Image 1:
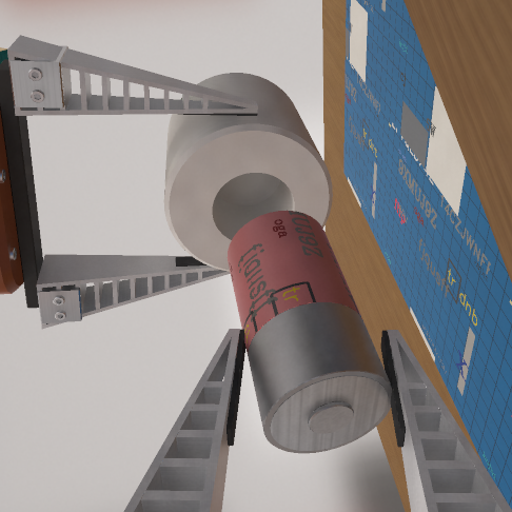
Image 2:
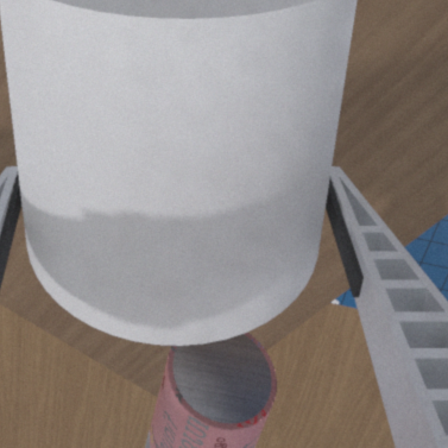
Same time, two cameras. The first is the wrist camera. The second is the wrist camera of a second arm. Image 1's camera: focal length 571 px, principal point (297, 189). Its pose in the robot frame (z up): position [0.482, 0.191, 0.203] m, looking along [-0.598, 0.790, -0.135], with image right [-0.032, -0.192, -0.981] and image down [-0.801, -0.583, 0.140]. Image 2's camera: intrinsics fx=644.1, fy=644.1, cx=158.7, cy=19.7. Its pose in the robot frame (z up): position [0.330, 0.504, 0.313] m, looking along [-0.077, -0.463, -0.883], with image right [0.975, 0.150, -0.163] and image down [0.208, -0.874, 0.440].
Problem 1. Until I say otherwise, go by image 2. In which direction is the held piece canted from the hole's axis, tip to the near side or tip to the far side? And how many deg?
Near side, 4°
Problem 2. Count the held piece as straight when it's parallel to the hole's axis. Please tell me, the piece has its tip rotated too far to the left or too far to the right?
Too far to the right.
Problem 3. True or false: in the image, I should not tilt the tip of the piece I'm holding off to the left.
False
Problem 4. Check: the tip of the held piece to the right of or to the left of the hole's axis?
Right
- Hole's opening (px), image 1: (253, 209)
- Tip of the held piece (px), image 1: (277, 249)
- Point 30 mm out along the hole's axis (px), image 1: (262, 247)
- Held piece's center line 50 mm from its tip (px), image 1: (318, 377)
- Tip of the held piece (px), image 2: (222, 370)
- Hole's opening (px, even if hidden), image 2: (163, 219)
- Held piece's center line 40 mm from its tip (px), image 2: (198, 441)
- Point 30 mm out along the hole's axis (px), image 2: (162, 302)
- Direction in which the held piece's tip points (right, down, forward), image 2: [0.14, -0.85, -0.50]
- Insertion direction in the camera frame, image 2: [0.00, -0.90, -0.44]
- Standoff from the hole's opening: 58.6 mm
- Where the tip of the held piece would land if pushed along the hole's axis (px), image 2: (233, 220)
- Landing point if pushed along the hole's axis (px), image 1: (256, 172)
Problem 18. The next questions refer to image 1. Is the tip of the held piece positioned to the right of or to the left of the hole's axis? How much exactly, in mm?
Right, 4.9 mm
